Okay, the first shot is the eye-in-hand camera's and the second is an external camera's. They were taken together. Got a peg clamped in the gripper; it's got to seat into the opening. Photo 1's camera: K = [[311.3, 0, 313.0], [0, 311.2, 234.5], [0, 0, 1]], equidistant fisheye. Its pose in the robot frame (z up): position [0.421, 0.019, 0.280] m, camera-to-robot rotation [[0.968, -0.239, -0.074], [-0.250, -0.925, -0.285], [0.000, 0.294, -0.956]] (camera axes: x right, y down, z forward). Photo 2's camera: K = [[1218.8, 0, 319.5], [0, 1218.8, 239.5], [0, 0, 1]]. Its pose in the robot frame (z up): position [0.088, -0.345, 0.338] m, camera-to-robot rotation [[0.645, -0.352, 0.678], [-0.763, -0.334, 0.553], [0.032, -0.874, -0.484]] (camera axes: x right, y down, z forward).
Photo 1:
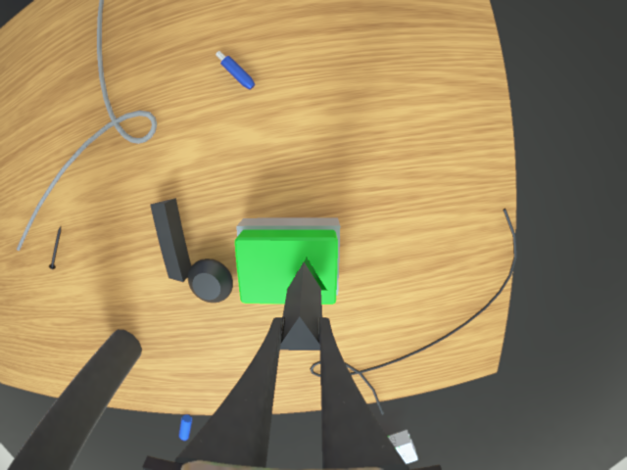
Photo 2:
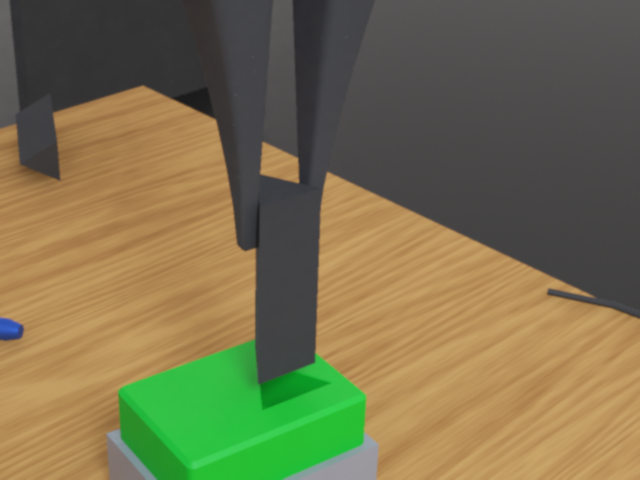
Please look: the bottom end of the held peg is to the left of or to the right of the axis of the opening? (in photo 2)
left

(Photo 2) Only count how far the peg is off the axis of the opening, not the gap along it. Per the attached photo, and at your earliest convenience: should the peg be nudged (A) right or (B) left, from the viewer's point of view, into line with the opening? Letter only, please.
A

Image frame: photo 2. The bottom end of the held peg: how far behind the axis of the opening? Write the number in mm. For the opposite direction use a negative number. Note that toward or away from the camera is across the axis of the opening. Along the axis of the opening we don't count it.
1.6

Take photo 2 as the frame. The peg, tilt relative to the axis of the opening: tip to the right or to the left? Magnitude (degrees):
0 degrees
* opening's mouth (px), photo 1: (306, 279)
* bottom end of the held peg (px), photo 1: (304, 280)
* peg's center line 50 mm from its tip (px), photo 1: (301, 313)
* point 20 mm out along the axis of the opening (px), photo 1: (306, 290)
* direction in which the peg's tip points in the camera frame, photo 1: [0.00, -0.29, 0.96]
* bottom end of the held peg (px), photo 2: (276, 364)
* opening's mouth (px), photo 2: (284, 383)
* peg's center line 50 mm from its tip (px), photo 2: (277, 254)
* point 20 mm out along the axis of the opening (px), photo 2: (285, 341)
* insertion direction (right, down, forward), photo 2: [-0.03, 0.87, 0.48]
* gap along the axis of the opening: 8.2 mm
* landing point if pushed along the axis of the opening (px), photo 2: (275, 381)
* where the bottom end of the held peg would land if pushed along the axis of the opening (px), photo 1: (304, 275)

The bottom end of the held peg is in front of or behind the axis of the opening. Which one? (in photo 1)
in front

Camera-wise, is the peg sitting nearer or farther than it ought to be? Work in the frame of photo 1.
nearer

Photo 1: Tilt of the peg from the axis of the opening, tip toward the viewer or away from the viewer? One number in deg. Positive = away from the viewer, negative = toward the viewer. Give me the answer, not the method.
0
